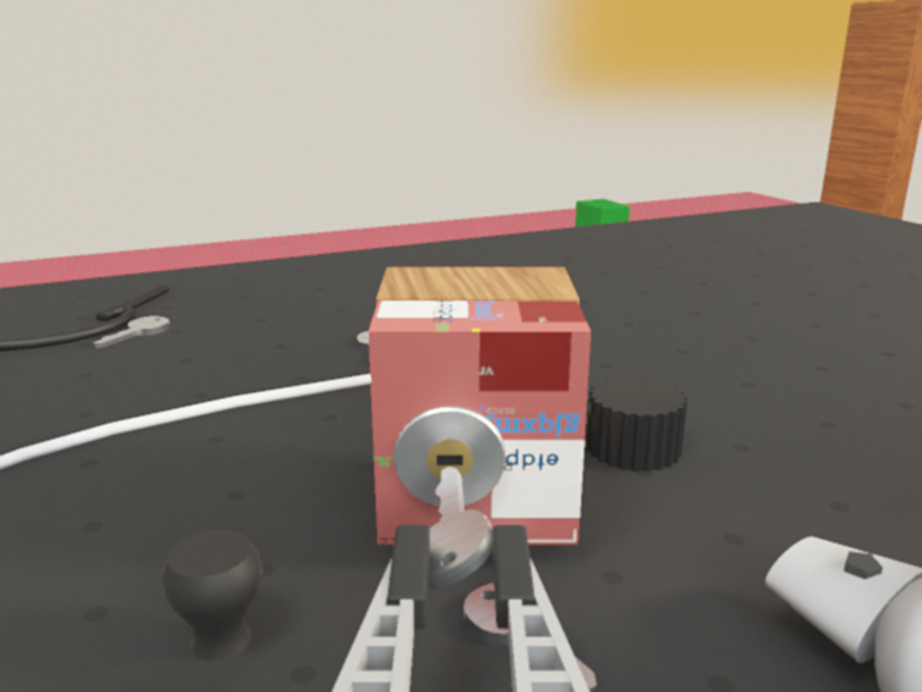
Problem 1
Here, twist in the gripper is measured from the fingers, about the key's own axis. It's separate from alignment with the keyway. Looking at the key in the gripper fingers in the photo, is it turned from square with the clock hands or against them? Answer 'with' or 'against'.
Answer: against

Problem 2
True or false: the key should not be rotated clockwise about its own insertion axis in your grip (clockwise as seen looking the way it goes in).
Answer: False

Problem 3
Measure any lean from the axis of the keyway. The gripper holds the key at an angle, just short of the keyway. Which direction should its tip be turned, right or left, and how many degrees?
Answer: Right, 2.7 degrees

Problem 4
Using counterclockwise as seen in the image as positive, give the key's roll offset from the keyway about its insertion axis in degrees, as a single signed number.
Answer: 29.9
